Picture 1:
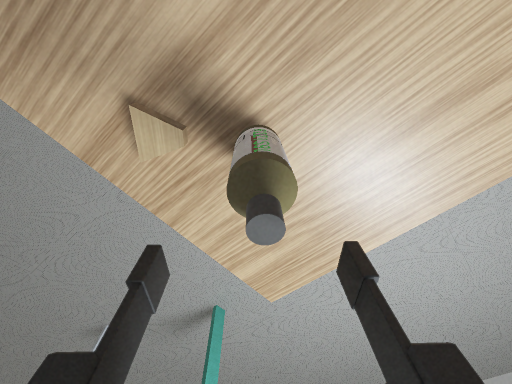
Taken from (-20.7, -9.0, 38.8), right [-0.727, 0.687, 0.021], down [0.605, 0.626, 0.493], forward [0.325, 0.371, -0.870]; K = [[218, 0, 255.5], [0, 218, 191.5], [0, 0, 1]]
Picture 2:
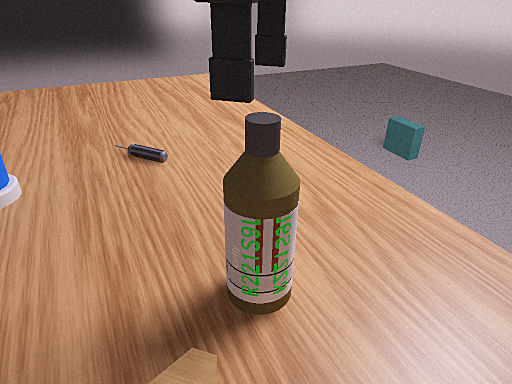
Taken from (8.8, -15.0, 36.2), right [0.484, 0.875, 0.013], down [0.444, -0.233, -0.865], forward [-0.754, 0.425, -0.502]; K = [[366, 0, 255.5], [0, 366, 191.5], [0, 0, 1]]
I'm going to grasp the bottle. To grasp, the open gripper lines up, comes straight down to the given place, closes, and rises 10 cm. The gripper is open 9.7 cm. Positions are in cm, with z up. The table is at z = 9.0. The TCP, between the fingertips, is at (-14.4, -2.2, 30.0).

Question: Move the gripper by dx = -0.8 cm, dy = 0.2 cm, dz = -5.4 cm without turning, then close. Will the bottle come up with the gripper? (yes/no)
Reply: yes

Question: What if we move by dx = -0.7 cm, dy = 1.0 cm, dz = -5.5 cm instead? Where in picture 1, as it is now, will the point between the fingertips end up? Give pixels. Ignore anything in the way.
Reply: (267, 207)

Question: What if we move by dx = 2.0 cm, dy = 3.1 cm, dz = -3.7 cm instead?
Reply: (261, 256)

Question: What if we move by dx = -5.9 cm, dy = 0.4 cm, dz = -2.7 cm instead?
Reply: (330, 176)

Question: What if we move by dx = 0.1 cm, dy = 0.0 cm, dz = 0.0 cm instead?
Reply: (252, 259)

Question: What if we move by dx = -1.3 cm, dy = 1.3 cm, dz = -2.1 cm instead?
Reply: (281, 234)

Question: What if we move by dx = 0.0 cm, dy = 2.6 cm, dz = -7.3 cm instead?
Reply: (272, 211)

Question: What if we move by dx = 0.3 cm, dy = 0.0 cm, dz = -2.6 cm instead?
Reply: (249, 232)

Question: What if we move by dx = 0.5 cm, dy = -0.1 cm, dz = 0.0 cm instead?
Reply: (245, 262)
